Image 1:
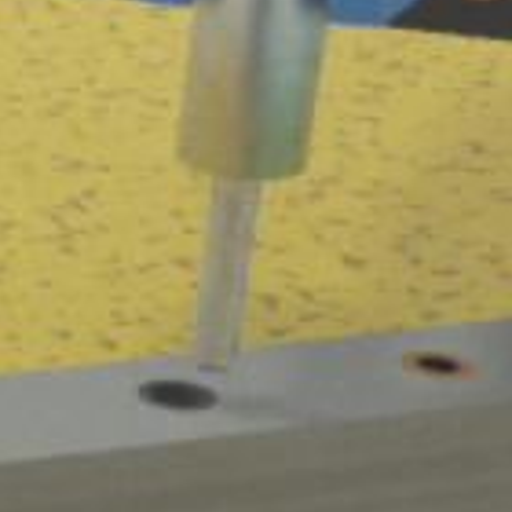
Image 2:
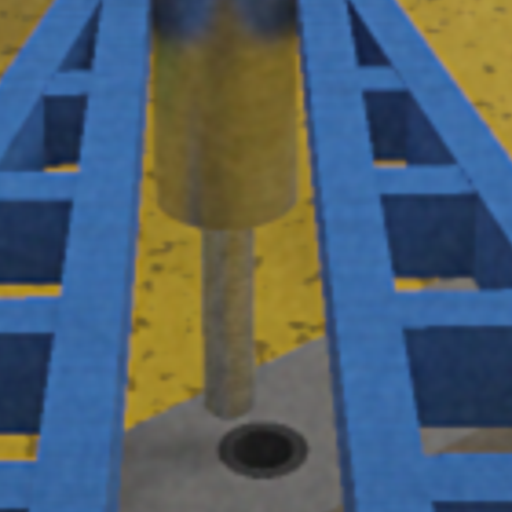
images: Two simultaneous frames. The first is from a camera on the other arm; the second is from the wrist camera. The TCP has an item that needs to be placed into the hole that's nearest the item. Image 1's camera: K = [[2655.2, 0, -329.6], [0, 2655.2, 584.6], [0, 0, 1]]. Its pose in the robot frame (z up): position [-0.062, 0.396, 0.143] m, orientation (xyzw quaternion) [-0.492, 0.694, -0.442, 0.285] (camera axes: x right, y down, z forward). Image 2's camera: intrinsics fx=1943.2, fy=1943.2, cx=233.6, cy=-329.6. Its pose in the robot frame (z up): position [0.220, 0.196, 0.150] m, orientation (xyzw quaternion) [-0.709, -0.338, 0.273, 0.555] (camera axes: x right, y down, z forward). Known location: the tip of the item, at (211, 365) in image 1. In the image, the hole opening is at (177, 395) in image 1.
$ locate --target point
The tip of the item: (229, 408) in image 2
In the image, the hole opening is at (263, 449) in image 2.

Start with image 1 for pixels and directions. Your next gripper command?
Move the item 2.5 mm left and 0.7 mm farther from the camera. Then guide it straight in.
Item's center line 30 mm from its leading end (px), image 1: (260, 15)
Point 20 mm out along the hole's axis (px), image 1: (207, 170)
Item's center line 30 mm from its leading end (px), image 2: (224, 43)
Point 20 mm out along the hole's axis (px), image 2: (261, 212)
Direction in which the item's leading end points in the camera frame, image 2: [0.01, 0.97, 0.23]
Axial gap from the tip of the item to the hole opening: 3.3 mm
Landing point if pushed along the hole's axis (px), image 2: (229, 446)
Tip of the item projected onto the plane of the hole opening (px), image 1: (206, 401)
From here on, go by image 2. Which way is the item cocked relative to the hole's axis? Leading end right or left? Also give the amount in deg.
0°
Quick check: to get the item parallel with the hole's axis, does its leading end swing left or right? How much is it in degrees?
0°
